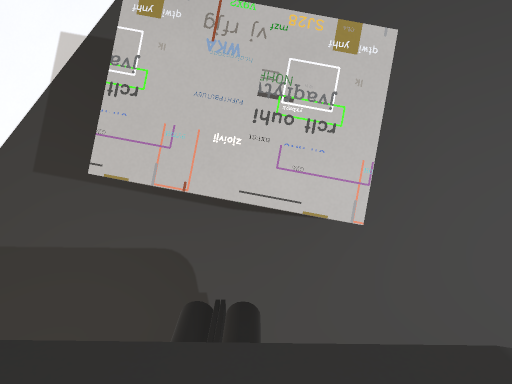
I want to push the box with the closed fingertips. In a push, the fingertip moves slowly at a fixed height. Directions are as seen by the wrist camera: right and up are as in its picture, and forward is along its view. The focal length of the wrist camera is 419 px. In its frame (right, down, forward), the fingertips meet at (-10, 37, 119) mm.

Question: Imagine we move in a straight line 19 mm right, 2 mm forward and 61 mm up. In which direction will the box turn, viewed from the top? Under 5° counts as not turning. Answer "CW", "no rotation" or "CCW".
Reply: CCW

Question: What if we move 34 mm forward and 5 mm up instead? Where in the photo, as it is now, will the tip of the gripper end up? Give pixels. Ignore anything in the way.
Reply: (228, 279)

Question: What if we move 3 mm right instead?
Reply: (232, 322)

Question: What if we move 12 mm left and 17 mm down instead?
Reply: (177, 381)

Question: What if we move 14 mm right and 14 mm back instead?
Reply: (271, 339)
